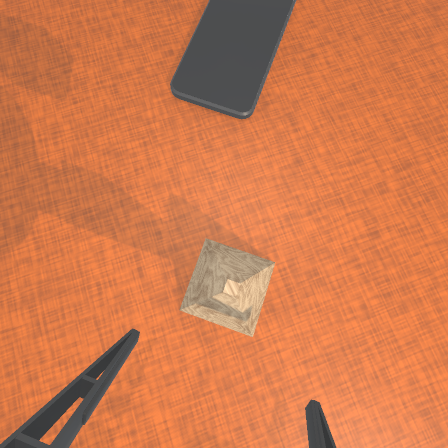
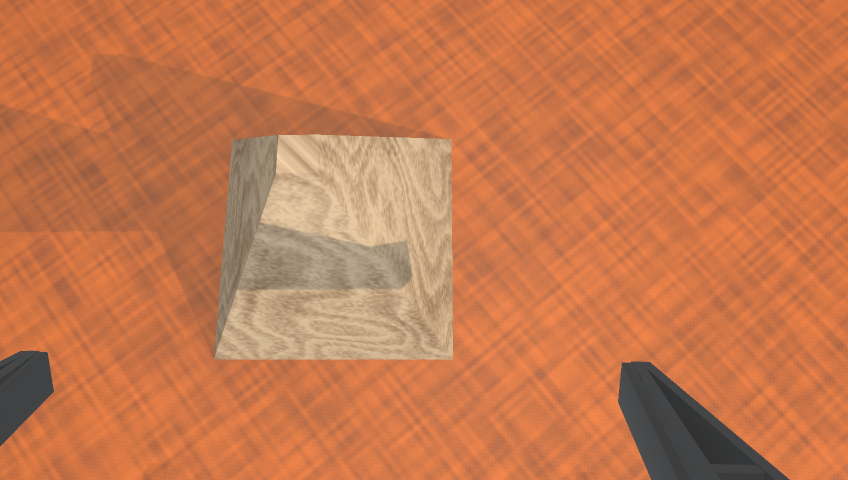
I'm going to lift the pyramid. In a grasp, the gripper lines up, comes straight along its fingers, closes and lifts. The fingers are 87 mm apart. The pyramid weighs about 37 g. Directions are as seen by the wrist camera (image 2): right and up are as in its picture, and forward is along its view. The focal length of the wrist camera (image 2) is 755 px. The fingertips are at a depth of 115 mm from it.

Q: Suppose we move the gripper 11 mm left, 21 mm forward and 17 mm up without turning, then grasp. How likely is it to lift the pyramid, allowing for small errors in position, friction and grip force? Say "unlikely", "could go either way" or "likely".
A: unlikely

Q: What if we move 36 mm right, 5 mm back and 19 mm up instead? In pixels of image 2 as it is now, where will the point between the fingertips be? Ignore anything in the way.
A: (577, 255)

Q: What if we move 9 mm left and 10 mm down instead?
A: (271, 444)

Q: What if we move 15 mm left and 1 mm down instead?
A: (236, 380)
